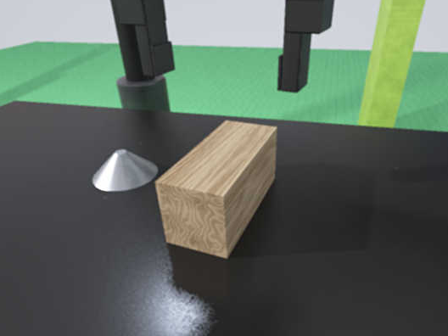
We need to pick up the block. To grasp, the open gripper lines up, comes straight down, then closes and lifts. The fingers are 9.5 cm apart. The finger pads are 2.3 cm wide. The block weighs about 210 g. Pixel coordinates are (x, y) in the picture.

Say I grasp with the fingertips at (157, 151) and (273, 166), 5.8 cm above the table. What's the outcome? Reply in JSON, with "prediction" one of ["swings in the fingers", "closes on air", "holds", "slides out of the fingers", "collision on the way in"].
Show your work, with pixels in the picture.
Way in: clear.
Between the pads: nothing. They close 0.3 cm short of it.
Answer: {"prediction": "closes on air"}
